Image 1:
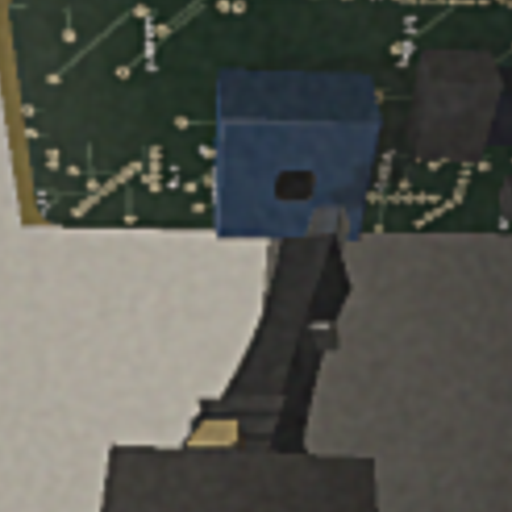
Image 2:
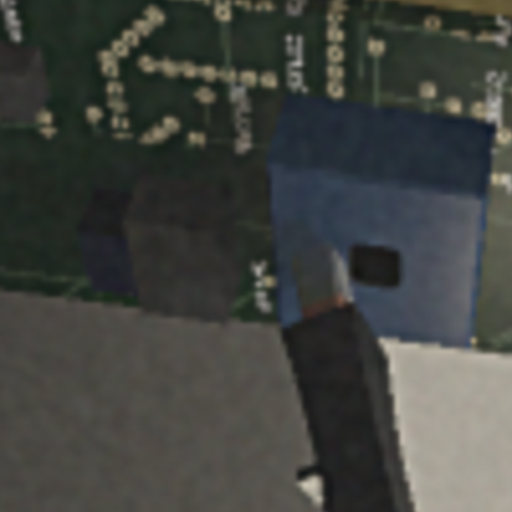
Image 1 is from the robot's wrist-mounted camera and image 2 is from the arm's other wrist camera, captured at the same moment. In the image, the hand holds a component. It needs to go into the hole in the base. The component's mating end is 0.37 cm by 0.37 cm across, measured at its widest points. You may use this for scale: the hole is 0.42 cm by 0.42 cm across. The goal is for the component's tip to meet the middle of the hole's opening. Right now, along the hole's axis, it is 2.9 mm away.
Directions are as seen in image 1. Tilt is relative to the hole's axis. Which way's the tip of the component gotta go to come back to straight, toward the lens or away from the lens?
Toward
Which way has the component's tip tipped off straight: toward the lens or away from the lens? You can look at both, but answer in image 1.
Away from the lens, by 8°.
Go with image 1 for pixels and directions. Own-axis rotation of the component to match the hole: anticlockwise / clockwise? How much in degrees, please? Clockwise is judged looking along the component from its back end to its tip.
Unclear from this view: somewhere between 28° clockwise and 6° anticlockwise. I'd look again from closer, or from another side.
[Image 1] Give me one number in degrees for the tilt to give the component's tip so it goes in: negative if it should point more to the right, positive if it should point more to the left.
+17°
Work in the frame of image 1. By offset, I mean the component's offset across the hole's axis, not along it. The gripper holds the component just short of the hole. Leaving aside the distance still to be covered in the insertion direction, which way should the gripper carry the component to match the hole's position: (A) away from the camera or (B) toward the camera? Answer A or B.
B
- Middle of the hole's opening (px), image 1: (295, 186)
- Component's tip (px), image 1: (332, 218)
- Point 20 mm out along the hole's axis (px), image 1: (312, 316)
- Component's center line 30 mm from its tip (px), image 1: (267, 408)
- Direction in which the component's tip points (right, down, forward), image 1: [0.21, -0.66, 0.72]
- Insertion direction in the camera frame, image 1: [-0.10, -0.75, 0.65]
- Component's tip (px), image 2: (317, 262)
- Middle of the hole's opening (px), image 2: (374, 266)
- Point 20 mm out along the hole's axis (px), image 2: (337, 448)
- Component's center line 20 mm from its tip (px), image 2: (361, 464)
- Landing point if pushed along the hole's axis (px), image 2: (323, 238)
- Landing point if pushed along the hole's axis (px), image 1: (329, 201)
